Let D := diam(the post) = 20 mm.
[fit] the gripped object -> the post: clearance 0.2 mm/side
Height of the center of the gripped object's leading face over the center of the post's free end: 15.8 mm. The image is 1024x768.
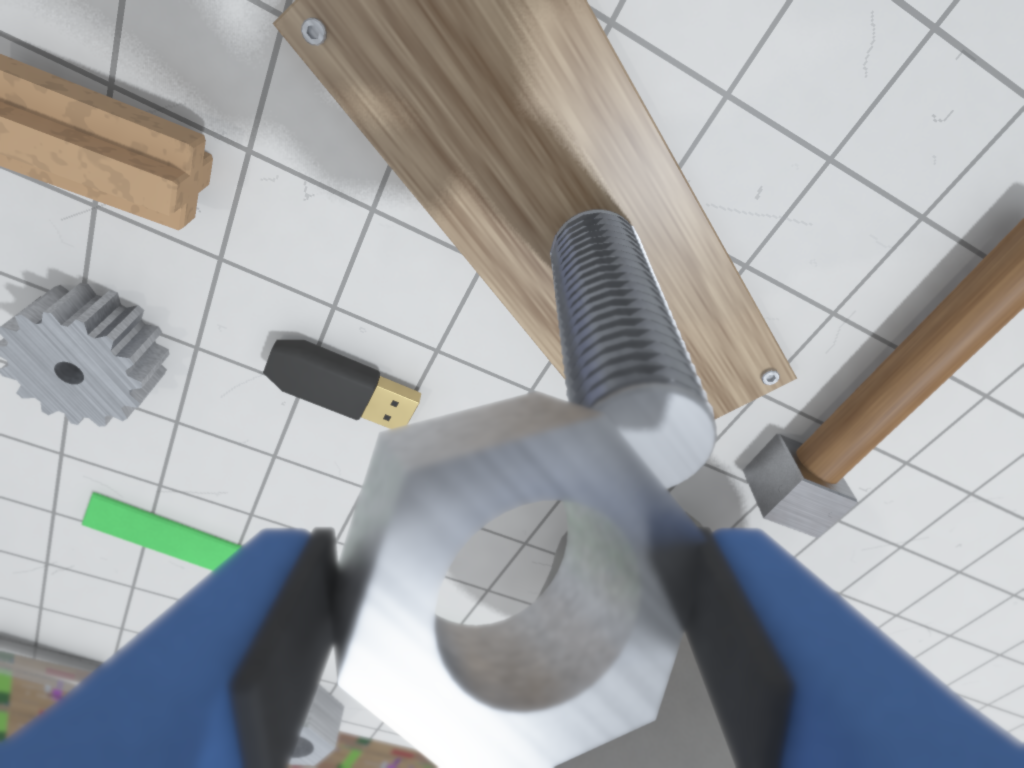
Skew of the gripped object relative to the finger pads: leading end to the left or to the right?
Left
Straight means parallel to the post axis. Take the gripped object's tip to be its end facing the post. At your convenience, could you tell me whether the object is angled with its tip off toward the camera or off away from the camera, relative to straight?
Away
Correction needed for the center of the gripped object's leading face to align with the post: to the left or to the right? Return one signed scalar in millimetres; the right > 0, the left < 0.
21.0
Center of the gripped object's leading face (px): (488, 541)
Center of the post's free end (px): (646, 445)
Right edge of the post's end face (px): (713, 438)
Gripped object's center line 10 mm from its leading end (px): (517, 576)
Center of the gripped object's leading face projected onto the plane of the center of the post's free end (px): (491, 451)
